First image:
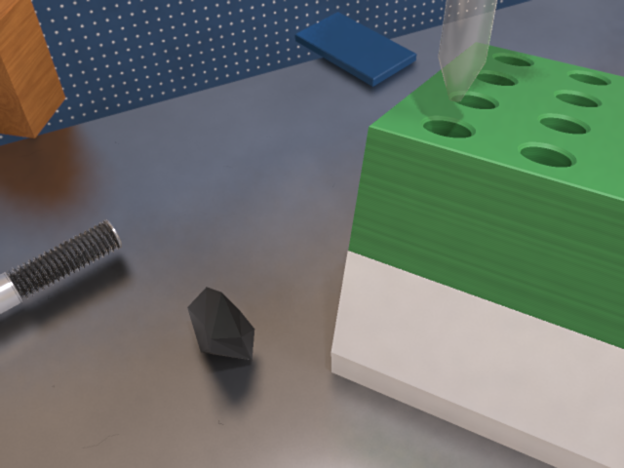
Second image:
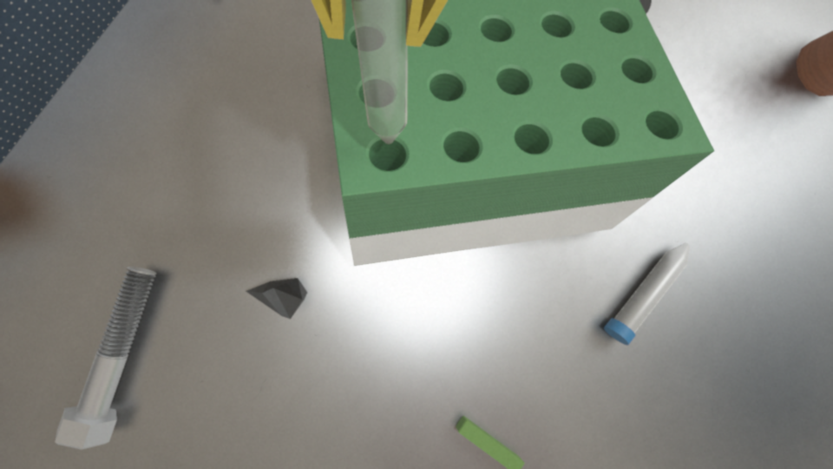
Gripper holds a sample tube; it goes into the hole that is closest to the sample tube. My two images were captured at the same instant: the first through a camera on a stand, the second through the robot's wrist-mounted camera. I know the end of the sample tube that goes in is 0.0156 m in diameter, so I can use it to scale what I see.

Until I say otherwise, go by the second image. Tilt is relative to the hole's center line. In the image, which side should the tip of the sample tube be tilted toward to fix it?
Left
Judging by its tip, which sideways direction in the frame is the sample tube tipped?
Right
